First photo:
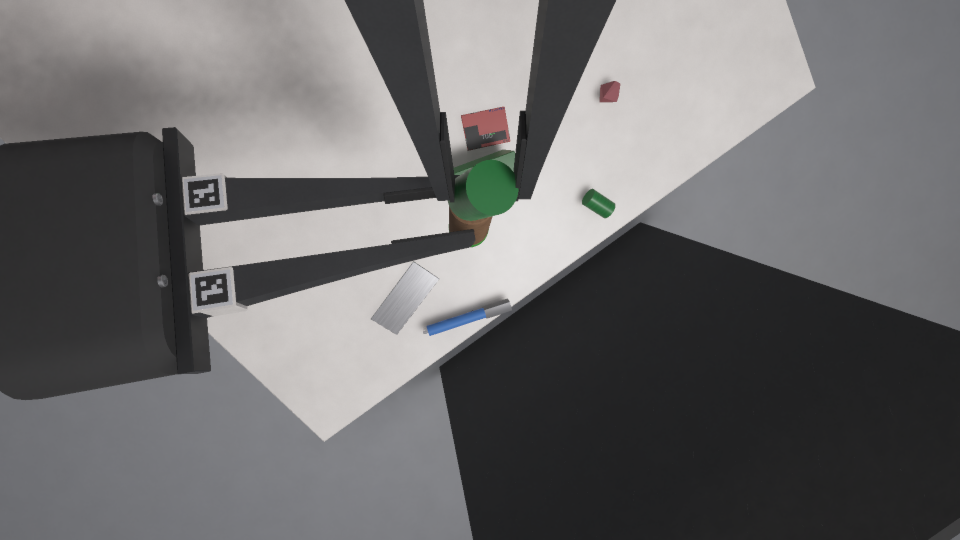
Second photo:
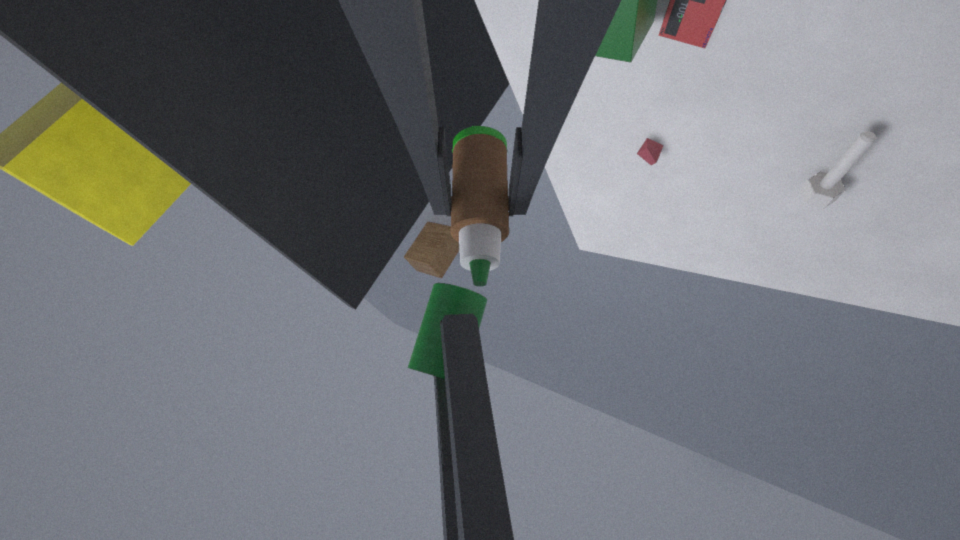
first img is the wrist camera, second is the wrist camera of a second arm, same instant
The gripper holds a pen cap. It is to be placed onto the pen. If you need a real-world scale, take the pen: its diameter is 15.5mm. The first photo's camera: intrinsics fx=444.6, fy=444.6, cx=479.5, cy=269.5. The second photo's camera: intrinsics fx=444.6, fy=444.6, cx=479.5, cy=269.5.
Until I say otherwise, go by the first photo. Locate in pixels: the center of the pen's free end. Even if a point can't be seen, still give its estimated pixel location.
(475, 185)
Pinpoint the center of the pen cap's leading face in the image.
(469, 197)
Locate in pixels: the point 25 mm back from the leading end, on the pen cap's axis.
(489, 189)
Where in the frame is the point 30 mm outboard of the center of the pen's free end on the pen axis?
(479, 151)
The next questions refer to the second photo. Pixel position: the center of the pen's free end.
(479, 284)
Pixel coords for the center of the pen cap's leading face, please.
(460, 291)
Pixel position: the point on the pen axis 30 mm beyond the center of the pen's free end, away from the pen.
(479, 370)
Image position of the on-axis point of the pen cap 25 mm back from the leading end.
(438, 365)
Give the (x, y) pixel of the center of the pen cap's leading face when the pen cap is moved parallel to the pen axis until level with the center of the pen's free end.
(460, 279)
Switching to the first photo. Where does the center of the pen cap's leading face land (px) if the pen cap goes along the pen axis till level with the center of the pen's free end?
(469, 201)
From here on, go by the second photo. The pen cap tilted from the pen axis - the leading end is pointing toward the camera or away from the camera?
Toward
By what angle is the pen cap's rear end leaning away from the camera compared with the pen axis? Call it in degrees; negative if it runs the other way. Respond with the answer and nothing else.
11
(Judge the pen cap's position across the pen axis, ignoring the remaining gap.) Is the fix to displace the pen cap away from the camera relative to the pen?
Yes
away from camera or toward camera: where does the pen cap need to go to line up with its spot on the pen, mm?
away from camera, 3.4 mm
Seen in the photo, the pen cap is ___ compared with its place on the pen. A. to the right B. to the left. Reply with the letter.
B
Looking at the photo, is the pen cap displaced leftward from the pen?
Yes
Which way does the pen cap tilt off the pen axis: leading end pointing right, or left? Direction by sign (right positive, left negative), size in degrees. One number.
15
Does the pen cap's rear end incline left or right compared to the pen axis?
Left
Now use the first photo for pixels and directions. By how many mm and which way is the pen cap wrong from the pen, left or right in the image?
1.4 mm left
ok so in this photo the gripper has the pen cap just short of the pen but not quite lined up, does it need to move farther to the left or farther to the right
farther to the right
